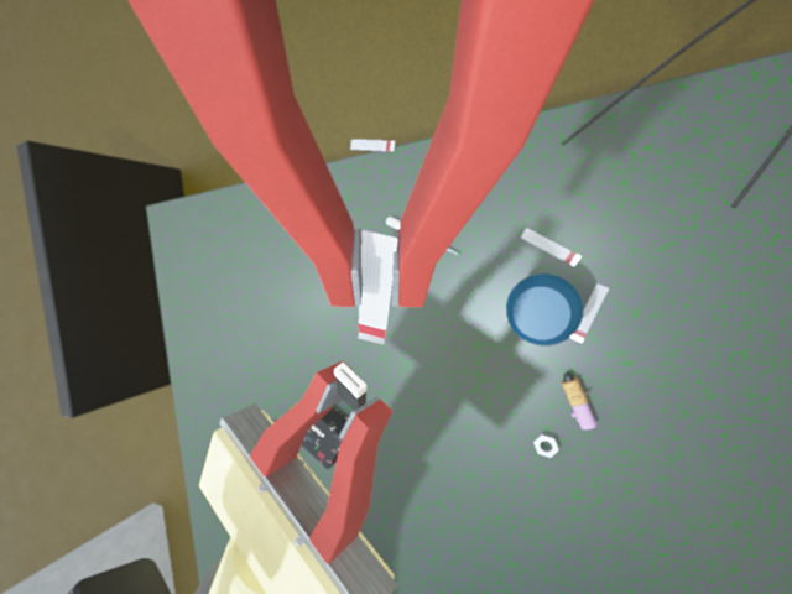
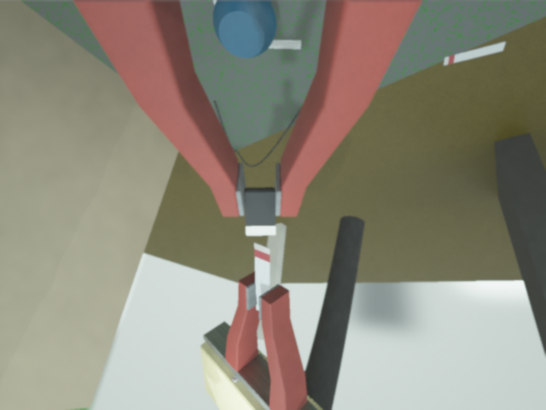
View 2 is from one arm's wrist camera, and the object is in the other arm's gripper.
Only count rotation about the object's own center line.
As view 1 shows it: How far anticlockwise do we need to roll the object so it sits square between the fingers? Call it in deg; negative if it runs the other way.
14
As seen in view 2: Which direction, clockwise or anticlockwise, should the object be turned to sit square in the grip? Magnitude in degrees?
Clockwise, 14°
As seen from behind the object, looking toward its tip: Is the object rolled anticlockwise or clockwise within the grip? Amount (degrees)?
Clockwise, 14°
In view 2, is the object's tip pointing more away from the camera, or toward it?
Toward
